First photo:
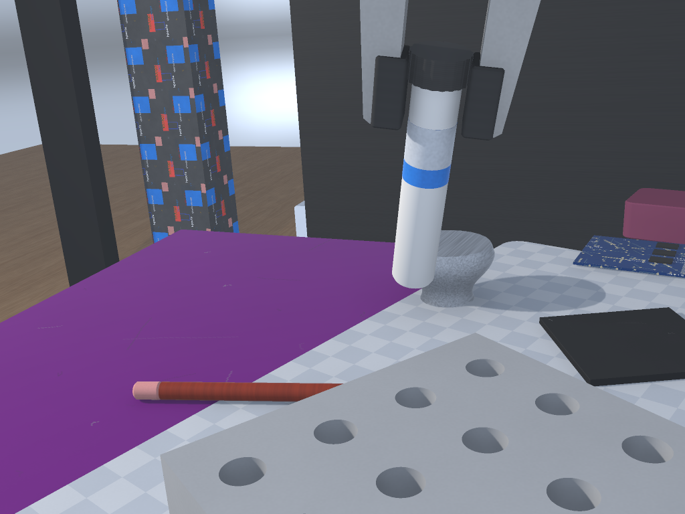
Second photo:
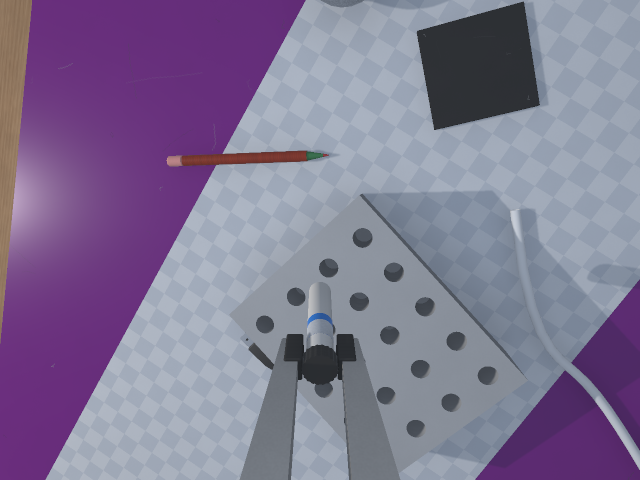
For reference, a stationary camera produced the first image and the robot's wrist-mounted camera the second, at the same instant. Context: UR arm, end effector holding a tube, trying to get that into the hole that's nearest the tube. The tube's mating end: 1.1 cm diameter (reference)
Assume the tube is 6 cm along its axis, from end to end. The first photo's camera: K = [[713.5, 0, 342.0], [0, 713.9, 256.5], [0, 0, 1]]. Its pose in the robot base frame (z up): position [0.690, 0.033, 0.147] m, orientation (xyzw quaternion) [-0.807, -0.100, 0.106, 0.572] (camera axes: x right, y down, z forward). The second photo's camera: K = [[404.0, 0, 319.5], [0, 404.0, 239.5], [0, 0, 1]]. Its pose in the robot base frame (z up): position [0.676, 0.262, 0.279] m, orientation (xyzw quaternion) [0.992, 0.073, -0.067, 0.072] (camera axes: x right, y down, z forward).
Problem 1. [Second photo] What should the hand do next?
Swing the tube's tail end 8° left and 15° up in the image, pivoting on its tip. Move the tube 3.8 mm up in the image. Then guide it straight in.
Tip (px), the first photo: [412, 277]
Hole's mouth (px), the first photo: [415, 397]
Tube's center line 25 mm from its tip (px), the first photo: [423, 193]
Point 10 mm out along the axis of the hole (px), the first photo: [414, 365]
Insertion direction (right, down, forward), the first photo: [0.06, 0.94, 0.32]
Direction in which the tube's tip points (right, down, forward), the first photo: [-0.05, 0.82, 0.57]
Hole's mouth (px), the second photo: [328, 268]
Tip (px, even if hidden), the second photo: [319, 290]
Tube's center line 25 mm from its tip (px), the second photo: [319, 317]
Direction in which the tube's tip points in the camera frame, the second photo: [0.00, -0.38, 0.92]
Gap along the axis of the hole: 38.0 mm
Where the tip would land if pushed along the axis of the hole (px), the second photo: [329, 274]
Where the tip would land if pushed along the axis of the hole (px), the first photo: [415, 404]
